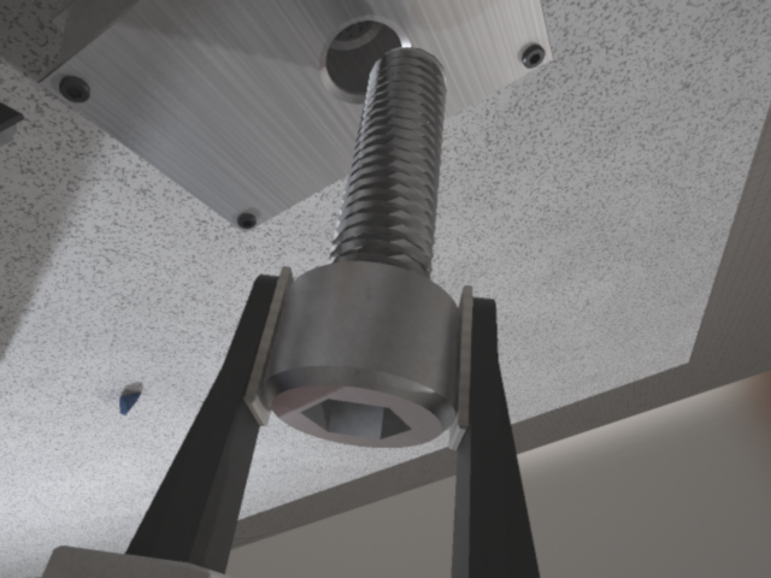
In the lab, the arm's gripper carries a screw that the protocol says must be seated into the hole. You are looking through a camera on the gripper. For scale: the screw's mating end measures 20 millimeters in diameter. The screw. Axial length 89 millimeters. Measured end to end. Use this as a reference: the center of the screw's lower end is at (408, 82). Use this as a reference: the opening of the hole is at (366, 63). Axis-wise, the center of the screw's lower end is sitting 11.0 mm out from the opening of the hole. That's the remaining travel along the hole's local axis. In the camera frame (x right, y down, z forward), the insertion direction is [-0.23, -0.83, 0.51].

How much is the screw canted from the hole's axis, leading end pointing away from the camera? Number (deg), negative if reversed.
8

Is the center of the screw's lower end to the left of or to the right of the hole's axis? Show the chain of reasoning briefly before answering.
Leading end at (408, 82), hole at (366, 63)
Gap along the axis ≈ 11.0 mm
Pushed straight in, it lands at (398, 56)
Its miss has a component of 32.5 px to the right
Scale that way ≈ 3.85 px/mm
Offset = 32.5 / 3.85 = 8.4 mm
Answer: Right

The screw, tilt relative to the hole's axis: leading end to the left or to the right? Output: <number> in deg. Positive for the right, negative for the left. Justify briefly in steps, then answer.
Leading end at (408, 82)
50 mm back along its center line: (385, 231)
If it were straight, that would be at (470, 232)
The difference has a component of 78.8 px to the left
At about 5.0 px/mm, that's 78.8 / 5.0 = 15.8 mm
Its rear end leans asin(15.8 / 50) = 18° that way, so its leading end points to the right
Answer: 18

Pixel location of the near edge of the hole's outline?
(351, 27)
